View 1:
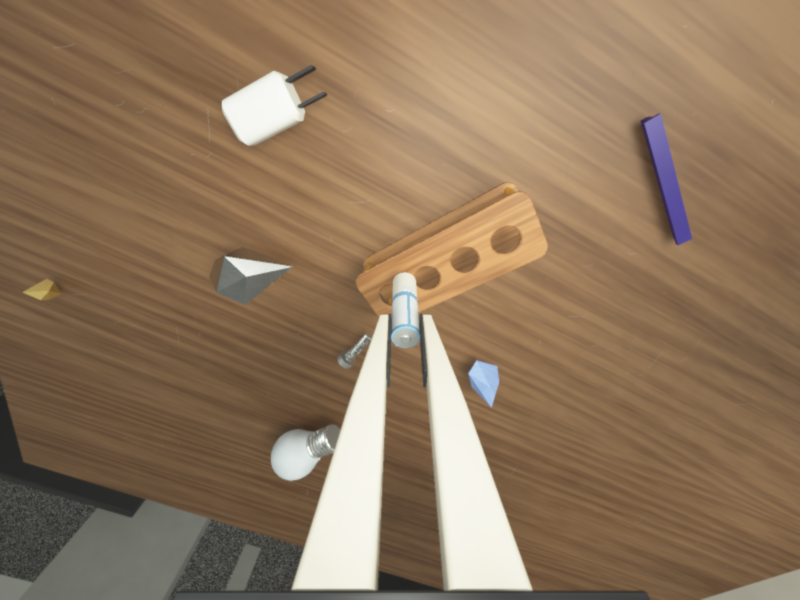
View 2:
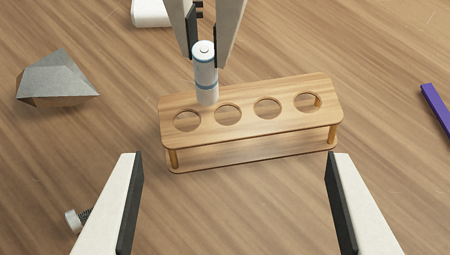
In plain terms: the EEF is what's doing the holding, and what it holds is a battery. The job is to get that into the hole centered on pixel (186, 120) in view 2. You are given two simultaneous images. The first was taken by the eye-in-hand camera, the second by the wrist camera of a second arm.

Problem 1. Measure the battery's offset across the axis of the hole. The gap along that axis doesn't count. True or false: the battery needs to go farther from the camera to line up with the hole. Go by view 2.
False

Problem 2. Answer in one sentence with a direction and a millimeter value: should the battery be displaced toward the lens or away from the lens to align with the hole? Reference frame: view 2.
It should be displaced 9.5 mm toward the lens.

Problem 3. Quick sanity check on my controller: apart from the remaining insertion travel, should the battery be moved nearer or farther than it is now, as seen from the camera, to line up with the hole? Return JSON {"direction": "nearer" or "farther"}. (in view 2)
{"direction": "nearer"}

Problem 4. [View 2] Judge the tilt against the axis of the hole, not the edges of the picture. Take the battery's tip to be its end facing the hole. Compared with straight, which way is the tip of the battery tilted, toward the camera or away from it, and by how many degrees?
Away from the camera, 7.7°

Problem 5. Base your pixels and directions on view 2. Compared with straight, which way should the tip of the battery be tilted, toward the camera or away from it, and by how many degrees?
Toward the camera, 7.7°

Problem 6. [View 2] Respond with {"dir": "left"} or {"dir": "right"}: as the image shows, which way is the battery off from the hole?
{"dir": "right"}

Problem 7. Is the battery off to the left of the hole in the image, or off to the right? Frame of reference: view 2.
It's off to the right.

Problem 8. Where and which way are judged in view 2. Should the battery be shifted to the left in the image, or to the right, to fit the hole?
It should be shifted to the left.
